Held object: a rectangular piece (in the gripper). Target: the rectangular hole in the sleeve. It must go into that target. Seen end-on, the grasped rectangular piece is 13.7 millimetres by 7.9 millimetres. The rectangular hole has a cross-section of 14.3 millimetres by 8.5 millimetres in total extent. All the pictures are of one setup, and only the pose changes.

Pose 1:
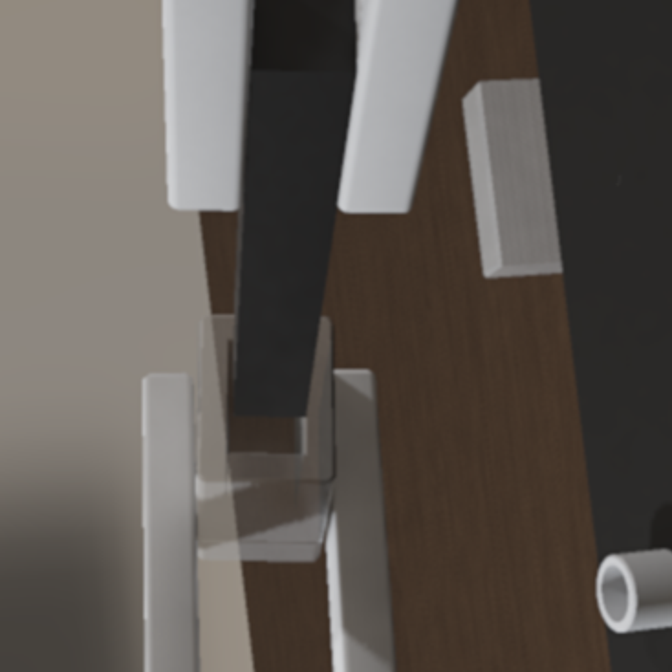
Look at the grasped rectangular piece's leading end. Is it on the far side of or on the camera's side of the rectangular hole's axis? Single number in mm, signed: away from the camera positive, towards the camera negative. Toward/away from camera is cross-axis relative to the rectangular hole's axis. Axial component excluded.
0.0
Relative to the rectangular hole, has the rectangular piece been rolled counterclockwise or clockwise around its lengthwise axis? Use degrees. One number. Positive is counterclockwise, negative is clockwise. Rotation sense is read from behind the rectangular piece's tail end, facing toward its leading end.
0.0

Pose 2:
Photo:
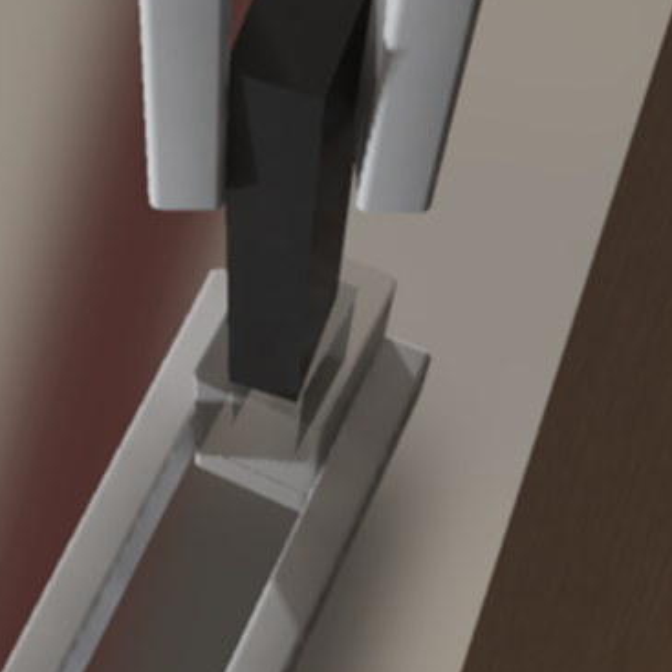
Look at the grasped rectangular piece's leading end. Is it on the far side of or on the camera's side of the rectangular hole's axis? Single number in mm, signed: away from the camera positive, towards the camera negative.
-2.8
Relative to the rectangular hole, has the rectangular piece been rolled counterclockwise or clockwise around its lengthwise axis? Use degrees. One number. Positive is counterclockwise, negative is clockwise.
+6.5

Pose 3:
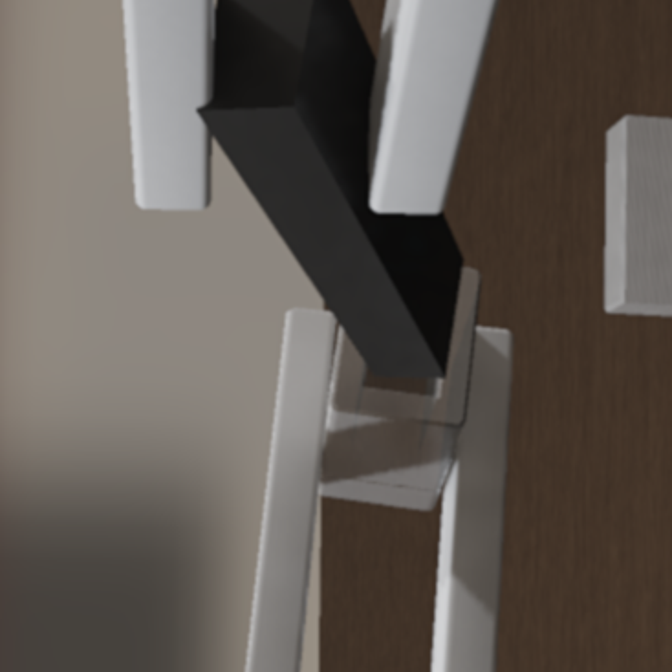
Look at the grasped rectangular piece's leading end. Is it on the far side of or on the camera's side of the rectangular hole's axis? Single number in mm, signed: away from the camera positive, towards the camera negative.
-5.1
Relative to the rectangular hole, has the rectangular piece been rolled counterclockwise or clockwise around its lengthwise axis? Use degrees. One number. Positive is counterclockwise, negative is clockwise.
-2.7

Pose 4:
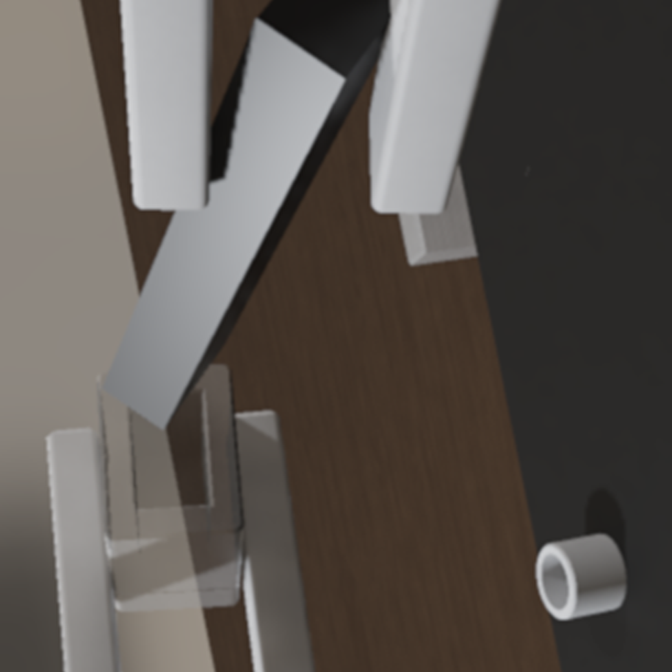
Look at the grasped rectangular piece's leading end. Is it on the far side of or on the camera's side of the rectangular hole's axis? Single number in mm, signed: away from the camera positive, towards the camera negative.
+4.6
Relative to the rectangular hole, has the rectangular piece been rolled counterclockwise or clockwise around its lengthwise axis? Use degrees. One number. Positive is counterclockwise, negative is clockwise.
-34.5

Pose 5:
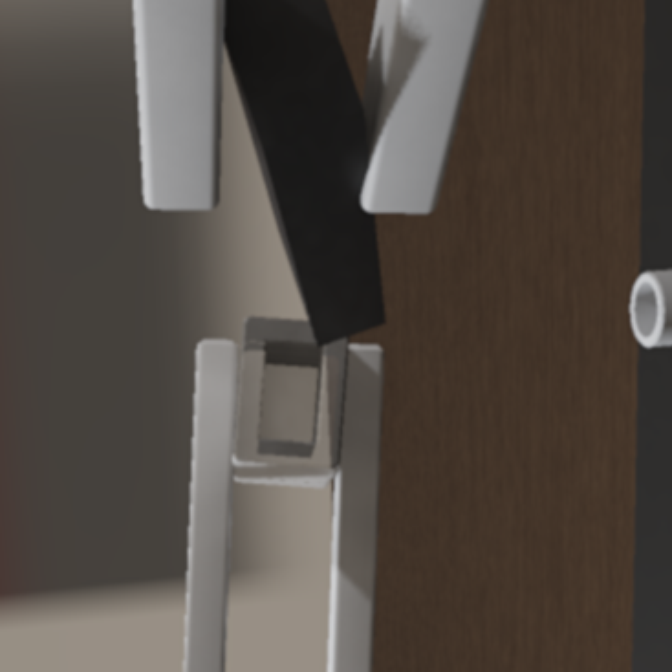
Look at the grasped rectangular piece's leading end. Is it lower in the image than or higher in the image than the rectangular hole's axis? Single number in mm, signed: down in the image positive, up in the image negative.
-2.2
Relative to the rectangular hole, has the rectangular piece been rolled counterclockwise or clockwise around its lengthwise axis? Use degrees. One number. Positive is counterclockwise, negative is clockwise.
+22.5

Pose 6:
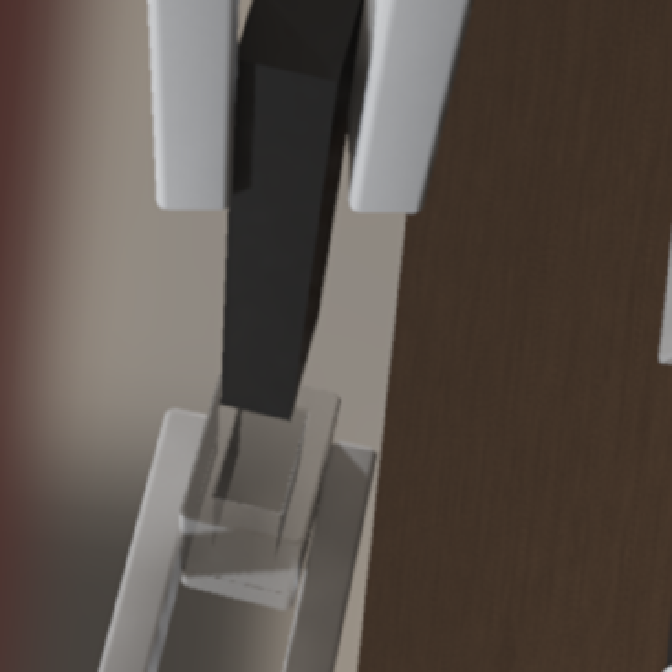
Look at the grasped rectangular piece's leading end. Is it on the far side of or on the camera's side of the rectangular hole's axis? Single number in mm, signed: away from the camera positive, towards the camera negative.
-0.1
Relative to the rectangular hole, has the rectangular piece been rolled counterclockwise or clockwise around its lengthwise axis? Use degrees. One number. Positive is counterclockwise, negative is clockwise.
0.0

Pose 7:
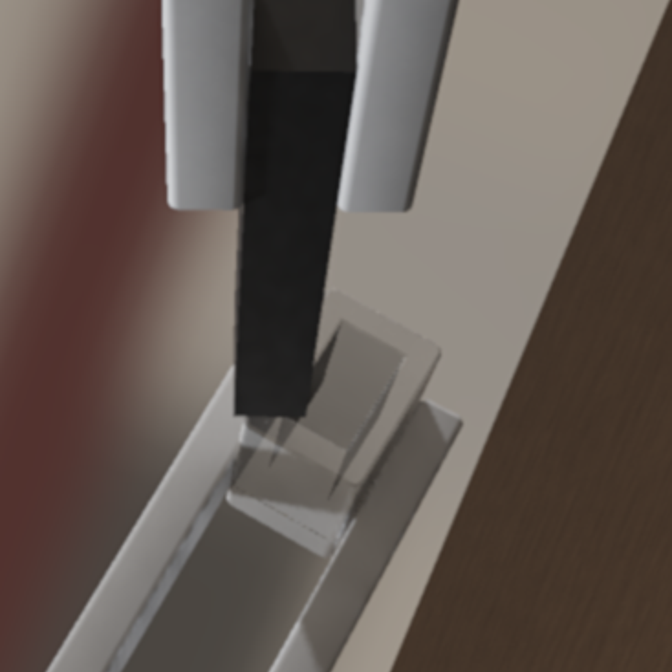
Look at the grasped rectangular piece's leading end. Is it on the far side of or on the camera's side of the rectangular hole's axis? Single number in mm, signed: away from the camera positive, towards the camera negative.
-5.3
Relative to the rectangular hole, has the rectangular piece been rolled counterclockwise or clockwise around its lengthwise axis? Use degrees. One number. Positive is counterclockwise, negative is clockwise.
+29.5

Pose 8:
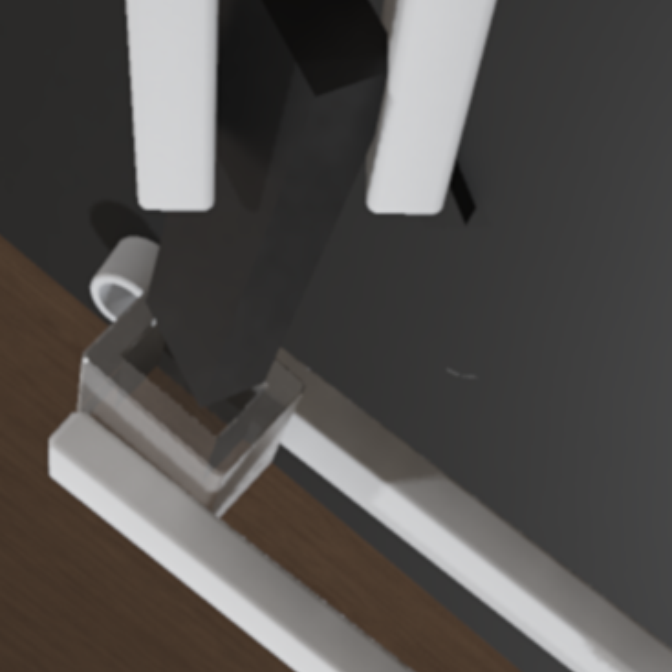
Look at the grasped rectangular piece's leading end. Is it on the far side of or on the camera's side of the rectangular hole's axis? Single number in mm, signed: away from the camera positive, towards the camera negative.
0.0
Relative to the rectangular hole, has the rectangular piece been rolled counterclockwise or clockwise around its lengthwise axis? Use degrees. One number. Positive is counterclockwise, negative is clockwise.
-23.0
